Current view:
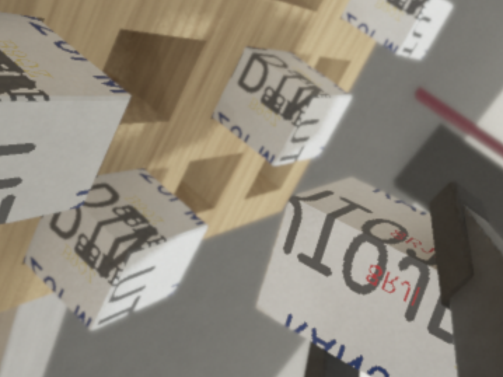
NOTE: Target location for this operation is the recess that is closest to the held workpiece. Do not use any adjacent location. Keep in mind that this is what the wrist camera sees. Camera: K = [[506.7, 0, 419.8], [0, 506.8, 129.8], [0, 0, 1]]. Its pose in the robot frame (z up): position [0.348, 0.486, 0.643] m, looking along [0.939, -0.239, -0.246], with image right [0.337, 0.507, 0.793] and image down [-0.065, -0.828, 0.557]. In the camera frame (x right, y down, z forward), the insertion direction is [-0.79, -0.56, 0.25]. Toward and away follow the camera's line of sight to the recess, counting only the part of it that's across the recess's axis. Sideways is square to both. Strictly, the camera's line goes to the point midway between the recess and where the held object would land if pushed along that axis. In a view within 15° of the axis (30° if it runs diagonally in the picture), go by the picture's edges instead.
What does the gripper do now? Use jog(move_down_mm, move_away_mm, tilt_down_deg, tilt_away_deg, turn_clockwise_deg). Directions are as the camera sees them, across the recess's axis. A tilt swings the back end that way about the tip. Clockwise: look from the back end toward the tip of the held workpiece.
jog(-3.6, 0.5, 10, 6, 0)
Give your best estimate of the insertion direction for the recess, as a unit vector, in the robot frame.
[0.00, 0.00, -1.00]
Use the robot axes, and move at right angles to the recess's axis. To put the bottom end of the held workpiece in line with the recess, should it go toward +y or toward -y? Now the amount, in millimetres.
+y, 2.8 mm
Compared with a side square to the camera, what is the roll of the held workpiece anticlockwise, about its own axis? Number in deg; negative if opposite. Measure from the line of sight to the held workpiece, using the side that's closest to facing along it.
27.9
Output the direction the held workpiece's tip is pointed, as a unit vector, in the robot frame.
[0.00, -0.21, -0.98]
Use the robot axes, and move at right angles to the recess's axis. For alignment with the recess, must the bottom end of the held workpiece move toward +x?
Yes
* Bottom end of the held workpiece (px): (305,235)
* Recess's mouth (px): (147,80)
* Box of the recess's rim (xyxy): [78, 28, 206, 127]
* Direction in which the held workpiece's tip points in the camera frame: [-0.88, -0.37, 0.29]
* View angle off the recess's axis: 50.3 deg
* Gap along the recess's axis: 45.8 mm
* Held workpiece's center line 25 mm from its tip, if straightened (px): (420,330)
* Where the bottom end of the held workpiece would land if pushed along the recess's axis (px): (132,92)
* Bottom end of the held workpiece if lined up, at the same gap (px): (319,219)
